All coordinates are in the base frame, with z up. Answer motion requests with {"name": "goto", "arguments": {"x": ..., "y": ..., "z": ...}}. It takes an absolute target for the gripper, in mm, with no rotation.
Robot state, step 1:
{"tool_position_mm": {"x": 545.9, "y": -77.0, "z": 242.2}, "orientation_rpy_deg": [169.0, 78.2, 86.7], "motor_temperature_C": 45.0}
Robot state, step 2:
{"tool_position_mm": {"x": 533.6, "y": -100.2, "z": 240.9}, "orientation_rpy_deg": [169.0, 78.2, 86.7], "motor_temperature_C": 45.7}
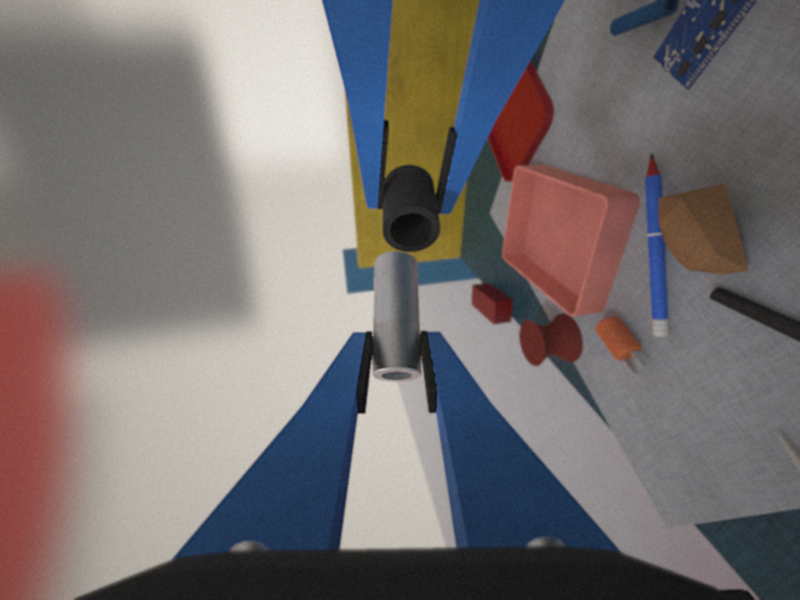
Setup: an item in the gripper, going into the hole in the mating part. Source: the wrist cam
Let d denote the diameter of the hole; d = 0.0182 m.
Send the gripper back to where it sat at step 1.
{"name": "goto", "arguments": {"x": 545.9, "y": -77.0, "z": 242.2}}
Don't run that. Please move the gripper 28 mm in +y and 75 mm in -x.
{"name": "goto", "arguments": {"x": 458.6, "y": -72.2, "z": 240.9}}
